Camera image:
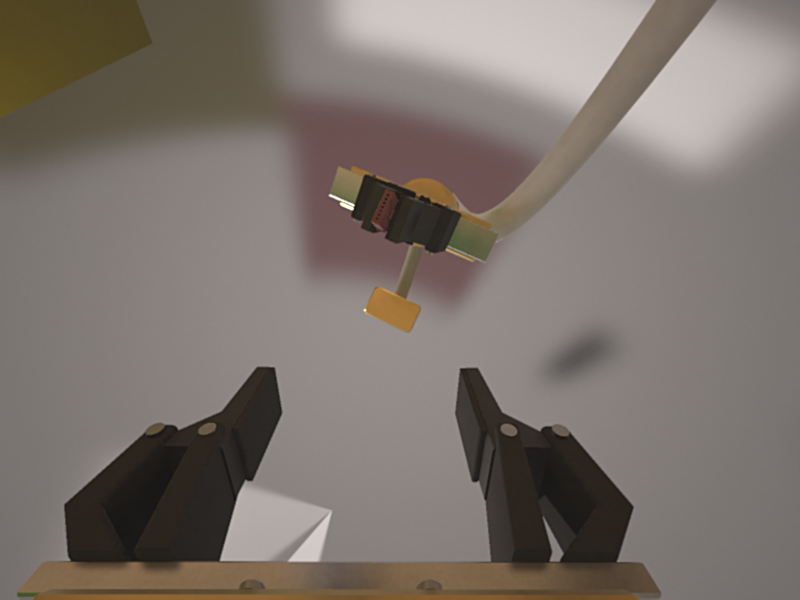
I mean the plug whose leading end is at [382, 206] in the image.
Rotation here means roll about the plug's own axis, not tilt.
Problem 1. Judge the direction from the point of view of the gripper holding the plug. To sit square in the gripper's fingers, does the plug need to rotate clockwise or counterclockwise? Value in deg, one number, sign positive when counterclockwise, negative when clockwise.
-1

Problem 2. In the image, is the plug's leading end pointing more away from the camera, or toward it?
toward
